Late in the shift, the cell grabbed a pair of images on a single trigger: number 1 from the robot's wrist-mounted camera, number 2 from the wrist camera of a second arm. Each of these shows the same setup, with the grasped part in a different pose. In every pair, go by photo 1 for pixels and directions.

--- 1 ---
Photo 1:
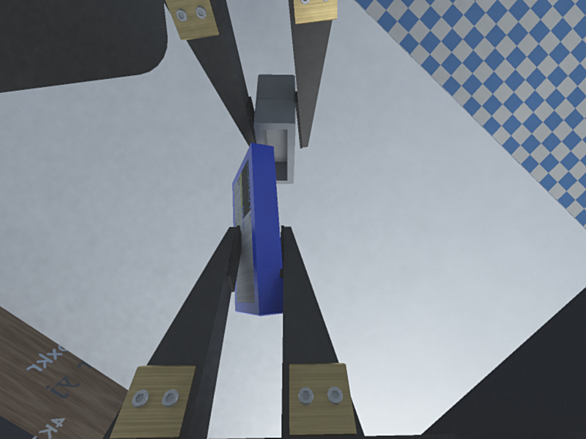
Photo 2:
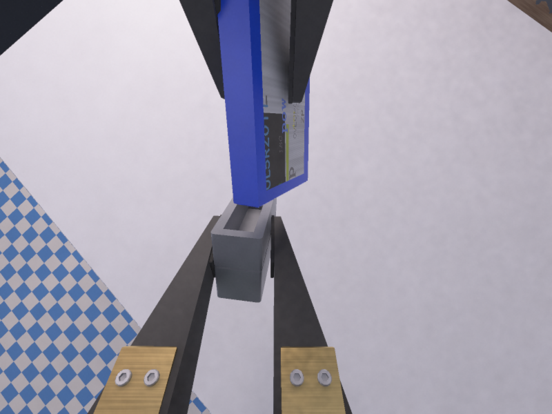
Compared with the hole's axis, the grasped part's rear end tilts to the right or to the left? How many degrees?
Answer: 6° right

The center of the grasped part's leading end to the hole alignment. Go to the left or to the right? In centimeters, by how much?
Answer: 1.50 cm right

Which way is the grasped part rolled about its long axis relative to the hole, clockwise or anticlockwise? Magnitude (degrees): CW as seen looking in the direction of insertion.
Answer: 22° clockwise

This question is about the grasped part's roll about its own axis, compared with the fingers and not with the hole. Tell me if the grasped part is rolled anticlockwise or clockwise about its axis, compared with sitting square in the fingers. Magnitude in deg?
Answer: 23° clockwise

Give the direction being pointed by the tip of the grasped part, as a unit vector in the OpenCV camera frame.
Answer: [-0.08, -0.96, 0.27]

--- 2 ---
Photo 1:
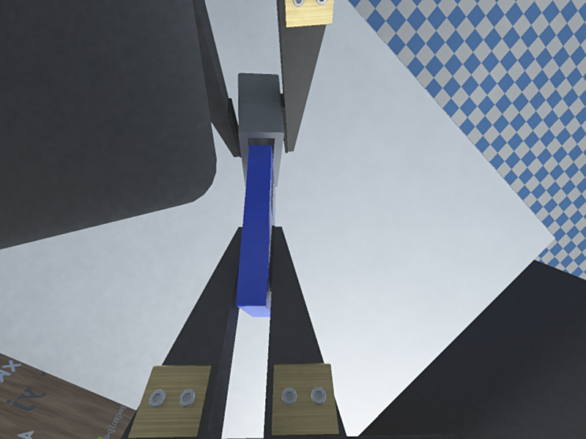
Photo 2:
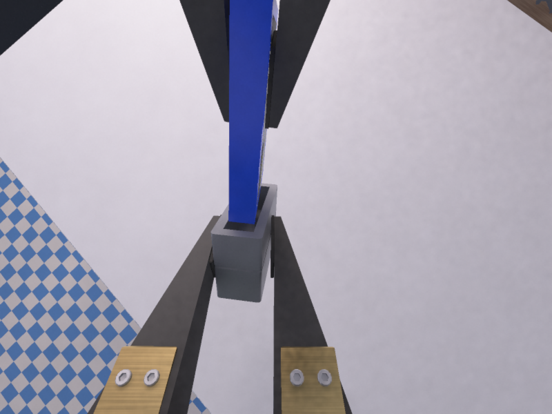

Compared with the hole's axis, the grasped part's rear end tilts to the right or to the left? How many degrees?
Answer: 5° left

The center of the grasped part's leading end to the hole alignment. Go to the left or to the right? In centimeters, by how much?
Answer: 0.14 cm left

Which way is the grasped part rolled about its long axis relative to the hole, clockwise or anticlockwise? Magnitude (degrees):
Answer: 5° anticlockwise

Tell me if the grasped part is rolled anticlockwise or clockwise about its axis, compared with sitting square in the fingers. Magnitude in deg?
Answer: 0°

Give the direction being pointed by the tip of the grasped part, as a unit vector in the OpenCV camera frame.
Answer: [-0.01, -0.90, 0.43]

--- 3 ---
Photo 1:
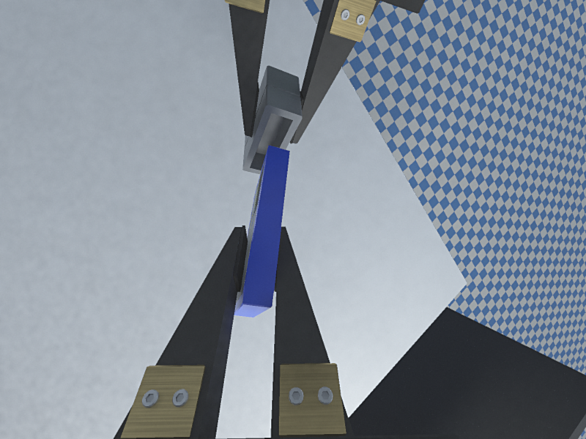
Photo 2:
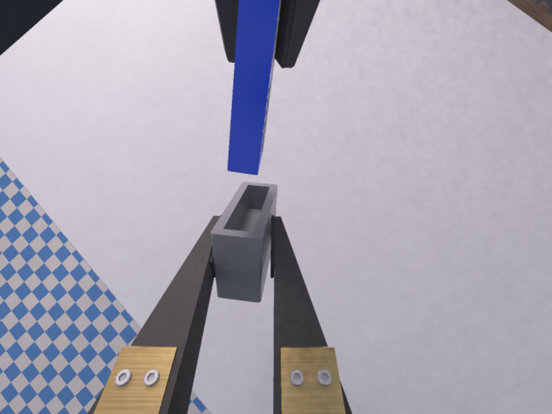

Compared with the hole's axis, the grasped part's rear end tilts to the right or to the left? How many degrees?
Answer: 7° left

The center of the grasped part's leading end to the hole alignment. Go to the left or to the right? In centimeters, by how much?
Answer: 0.08 cm left

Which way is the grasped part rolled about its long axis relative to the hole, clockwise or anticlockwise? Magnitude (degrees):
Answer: 7° anticlockwise

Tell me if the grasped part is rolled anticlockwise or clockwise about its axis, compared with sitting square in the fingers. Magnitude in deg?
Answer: 15° clockwise

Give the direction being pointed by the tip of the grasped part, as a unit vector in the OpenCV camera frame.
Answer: [0.08, -0.89, 0.45]

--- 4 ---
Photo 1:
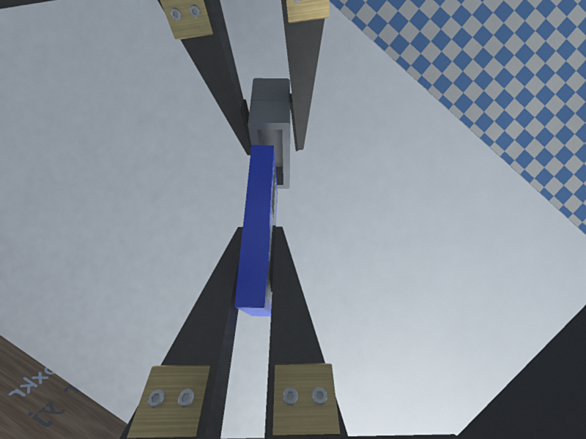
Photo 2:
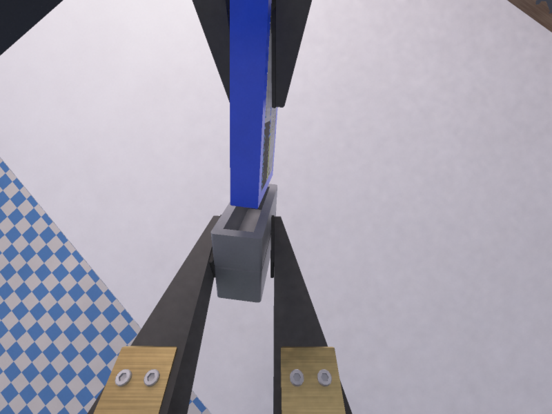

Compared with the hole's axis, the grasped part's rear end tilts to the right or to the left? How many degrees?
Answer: 1° left

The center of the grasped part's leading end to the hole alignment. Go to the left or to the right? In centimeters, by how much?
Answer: 0.31 cm right

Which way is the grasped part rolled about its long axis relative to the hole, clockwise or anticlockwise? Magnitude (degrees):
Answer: 0°

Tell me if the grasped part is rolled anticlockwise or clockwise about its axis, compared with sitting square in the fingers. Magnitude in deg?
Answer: 0°

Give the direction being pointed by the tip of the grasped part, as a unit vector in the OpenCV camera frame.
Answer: [0.01, -0.91, 0.42]
